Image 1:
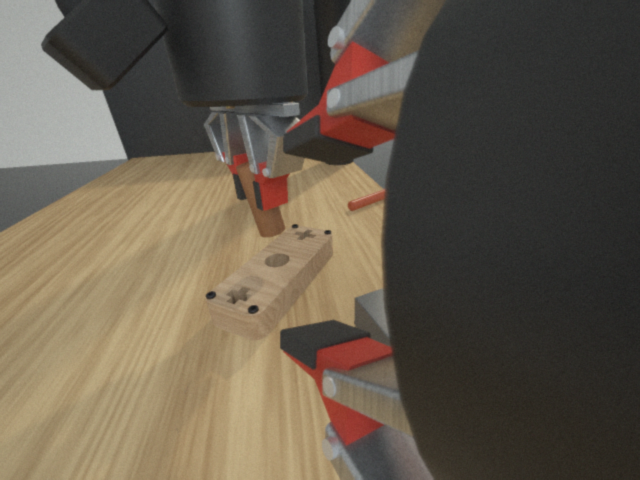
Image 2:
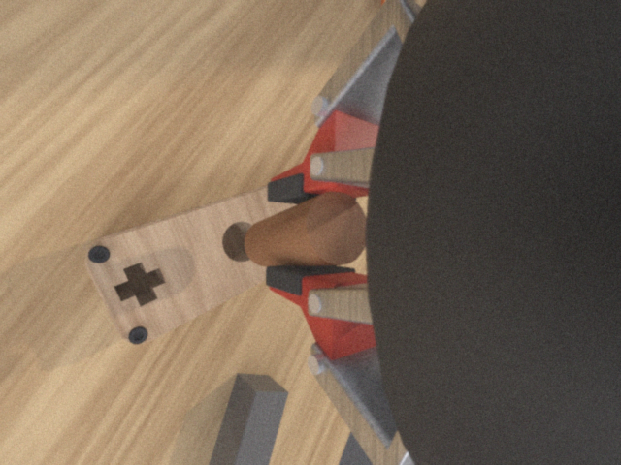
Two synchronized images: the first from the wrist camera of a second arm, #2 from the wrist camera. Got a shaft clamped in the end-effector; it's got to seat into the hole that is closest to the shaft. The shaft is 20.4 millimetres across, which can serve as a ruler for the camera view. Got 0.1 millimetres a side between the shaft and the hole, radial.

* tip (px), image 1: (272, 231)
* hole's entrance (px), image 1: (277, 260)
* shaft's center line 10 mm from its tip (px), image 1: (268, 219)
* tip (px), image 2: (267, 243)
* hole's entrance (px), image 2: (242, 241)
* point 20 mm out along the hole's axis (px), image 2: (260, 243)
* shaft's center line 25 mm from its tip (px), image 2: (293, 237)
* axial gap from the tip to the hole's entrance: 0.0269 m
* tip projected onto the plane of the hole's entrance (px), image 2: (242, 241)
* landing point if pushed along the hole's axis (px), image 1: (277, 260)
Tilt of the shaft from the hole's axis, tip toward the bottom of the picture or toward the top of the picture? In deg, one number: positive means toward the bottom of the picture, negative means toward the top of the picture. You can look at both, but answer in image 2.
6.1
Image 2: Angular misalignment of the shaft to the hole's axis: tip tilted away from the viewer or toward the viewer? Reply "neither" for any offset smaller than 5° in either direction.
away
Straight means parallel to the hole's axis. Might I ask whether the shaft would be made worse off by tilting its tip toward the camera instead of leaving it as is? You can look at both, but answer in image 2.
No
